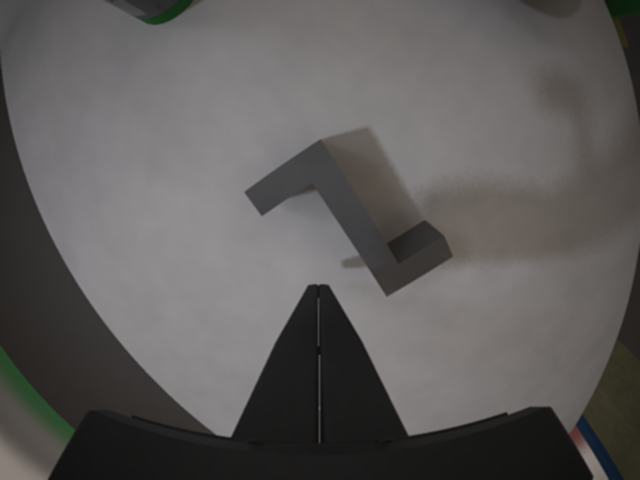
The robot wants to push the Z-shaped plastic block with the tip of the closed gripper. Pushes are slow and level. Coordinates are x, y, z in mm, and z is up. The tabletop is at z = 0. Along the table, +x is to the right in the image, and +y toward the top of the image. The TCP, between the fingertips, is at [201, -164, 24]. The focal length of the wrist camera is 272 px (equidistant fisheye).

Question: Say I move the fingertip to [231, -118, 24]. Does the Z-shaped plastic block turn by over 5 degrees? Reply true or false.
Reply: true

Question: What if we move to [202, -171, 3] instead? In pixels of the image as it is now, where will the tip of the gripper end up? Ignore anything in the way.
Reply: [319, 280]

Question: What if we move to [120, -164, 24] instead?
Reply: [199, 284]

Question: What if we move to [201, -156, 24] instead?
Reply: [318, 275]

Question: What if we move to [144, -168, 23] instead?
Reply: [233, 289]

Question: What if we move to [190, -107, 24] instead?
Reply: [299, 198]

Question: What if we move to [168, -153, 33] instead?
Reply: [262, 278]

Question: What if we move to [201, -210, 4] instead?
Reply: [318, 324]
